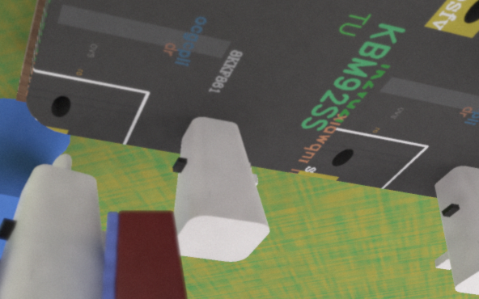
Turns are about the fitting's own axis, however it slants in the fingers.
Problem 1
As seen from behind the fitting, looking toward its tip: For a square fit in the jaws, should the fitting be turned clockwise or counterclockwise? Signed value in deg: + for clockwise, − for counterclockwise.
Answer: -25.3
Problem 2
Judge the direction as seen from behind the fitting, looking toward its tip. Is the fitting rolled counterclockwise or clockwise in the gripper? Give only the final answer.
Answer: clockwise
